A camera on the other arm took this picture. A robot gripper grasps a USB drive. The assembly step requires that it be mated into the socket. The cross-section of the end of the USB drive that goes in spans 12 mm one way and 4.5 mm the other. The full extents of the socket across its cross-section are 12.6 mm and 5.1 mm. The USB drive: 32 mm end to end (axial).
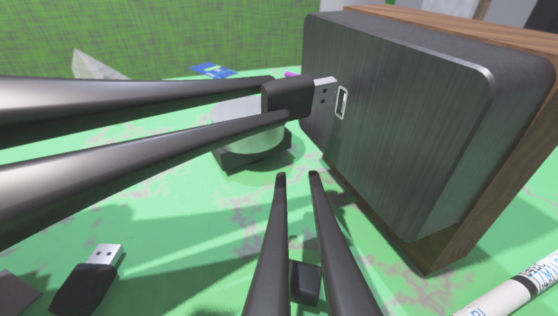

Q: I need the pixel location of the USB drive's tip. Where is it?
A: [332, 90]
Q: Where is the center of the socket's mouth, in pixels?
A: [340, 102]
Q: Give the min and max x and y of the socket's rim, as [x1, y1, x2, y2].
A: [336, 87, 346, 117]
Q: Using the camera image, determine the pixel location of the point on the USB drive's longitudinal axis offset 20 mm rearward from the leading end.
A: [291, 99]
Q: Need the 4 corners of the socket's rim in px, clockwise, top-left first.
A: [340, 87], [346, 92], [341, 117], [336, 112]
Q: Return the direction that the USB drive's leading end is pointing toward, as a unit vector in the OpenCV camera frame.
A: [0.92, -0.26, 0.29]
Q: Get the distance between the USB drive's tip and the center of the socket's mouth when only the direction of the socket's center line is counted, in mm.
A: 5.4
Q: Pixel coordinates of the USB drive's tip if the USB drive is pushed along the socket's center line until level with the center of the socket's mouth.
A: [343, 89]
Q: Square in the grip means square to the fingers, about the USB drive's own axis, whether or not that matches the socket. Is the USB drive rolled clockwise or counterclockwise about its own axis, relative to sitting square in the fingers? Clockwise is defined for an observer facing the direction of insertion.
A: Counterclockwise
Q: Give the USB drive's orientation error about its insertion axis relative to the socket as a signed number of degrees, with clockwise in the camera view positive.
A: 9°
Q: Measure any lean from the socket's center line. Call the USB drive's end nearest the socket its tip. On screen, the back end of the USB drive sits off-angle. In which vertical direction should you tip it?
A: Up
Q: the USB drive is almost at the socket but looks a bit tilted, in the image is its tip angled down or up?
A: its tip is angled up.
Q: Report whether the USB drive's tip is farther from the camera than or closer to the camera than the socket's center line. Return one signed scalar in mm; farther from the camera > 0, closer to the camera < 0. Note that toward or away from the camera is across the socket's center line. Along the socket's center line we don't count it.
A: -3.0
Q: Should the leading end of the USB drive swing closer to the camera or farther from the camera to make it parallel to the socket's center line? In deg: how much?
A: 0°
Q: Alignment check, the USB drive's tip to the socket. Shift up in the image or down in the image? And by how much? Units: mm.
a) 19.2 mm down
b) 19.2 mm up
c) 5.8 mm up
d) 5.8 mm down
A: d
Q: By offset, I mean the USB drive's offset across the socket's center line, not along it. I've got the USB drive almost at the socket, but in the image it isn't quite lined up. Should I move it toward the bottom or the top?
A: bottom
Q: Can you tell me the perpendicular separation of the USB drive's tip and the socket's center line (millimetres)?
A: 6.6
